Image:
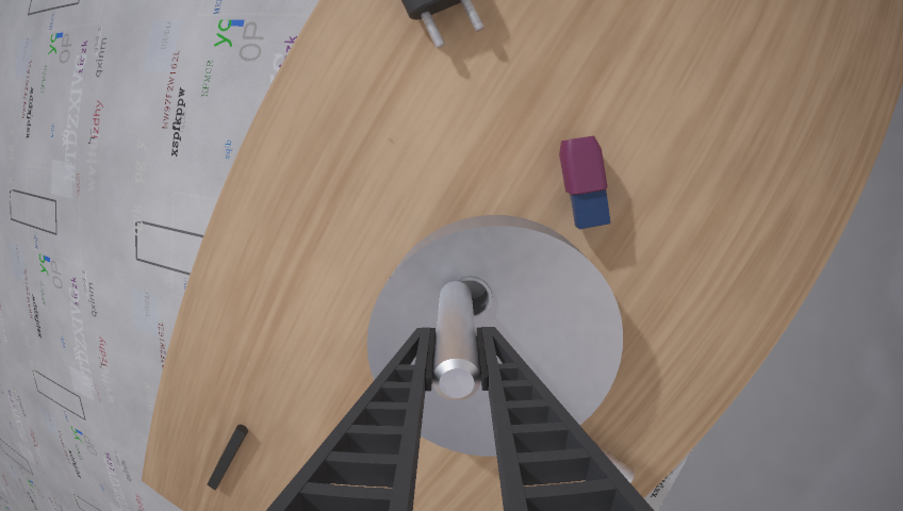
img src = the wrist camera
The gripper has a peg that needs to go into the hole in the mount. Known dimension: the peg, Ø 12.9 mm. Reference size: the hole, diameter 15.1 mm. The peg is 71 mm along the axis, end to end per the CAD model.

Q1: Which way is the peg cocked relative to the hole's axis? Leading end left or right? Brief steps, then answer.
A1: Leading end at [455, 294]
50 mm back along its center line: [456, 348]
If it were straight, that would be at [447, 348]
The difference has a component of 8.3 px right
At about 3.32 px/mm, that's 8.3 / 3.32 = 2.5 mm
Its back end leans asin(2.5 / 50) = 3° that way, so its leading end points left
So: left
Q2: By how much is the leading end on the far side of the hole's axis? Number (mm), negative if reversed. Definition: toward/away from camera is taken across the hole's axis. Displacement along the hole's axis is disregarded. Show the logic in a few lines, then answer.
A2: Leading end at [455, 294], hole at [469, 298]
Gap along the axis ≈ 0.4 mm
Pushed straight in, it lands at [455, 294]
Its miss has a component of 2.9 px toward the camera
Scale that way ≈ 2.3 px/mm
Offset = 2.9 / 2.3 = 1.3 mm
So: -1.3
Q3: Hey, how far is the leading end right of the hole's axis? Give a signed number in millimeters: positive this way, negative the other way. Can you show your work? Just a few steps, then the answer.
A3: Leading end at [455, 294], hole at [469, 298]
Gap along the axis ≈ 0.4 mm
Pushed straight in, it lands at [455, 294]
Its miss has a component of 14.7 px left
Scale that way ≈ 2.44 px/mm
Offset = 14.7 / 2.44 = 6.0 mm
So: -6.0
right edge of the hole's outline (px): [488, 300]
